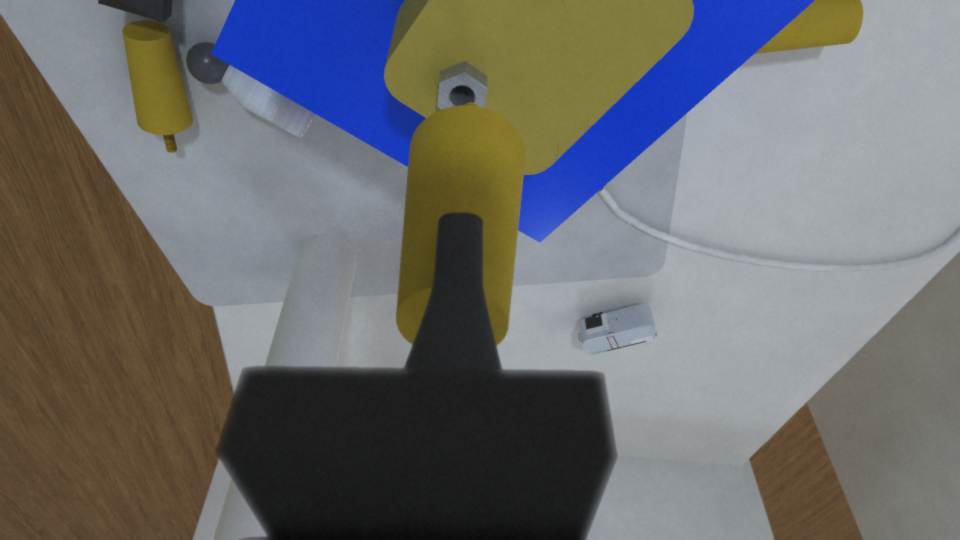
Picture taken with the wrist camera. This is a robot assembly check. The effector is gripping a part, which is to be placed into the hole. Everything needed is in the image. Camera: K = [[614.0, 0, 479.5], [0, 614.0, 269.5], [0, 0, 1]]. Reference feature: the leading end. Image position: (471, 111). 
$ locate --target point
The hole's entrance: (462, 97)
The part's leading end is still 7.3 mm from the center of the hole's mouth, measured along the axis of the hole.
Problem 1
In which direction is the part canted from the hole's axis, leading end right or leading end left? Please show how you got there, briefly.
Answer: Leading end at (471, 111)
30 mm back along its center line: (465, 177)
If it were straight, that would be at (469, 178)
The difference has a component of 3.9 px left
At about 4.11 px/mm, that's 3.9 / 4.11 = 0.9 mm
Its tail end leans asin(0.9 / 30) = 2° that way, so its leading end points right
Answer: Right
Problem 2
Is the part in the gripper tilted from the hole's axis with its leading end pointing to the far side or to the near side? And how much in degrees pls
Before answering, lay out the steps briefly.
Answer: If it were straight, the part would be seen about 32° from end-on
It's seen about 32° from end-on
Its tail end leans 32 - 32 = 0°
Answer: 0°
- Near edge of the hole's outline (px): (462, 86)
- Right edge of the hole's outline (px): (474, 98)
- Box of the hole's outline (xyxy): [449, 86, 474, 108]
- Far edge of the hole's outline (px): (461, 108)
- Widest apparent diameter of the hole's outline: 25 px
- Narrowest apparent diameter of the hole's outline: 22 px
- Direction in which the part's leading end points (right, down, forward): [0.04, -0.72, 0.69]
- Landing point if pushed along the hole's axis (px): (471, 97)
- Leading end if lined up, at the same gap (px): (461, 111)
